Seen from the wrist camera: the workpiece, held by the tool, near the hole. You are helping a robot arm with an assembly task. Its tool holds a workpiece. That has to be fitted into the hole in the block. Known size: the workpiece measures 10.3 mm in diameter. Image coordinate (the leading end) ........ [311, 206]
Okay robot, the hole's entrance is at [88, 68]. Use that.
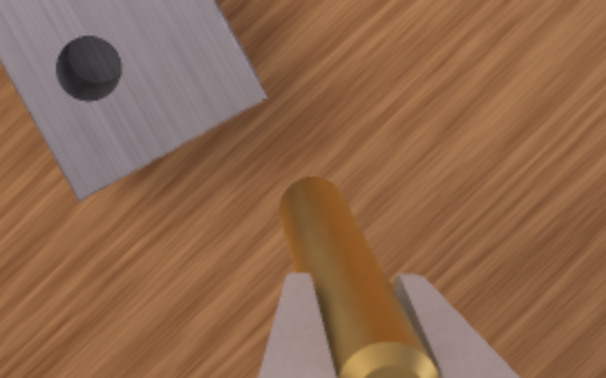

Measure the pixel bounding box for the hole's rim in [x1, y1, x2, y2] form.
[56, 36, 121, 101]
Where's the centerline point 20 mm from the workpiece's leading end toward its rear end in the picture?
[332, 258]
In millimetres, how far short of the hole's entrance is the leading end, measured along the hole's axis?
Hard to tell when looking along the axis: about 4 to 20 mm. A side view would settle it.
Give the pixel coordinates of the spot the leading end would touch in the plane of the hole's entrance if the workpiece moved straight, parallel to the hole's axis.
[305, 191]
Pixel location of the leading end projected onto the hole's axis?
[83, 77]
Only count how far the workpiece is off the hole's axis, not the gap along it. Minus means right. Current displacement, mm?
-34.7 mm
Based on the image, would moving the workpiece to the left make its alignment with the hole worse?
No
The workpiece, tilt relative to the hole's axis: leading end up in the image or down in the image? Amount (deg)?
0.0 degrees
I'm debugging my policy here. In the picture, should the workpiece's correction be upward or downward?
Upward
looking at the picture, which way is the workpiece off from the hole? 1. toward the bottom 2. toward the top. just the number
1
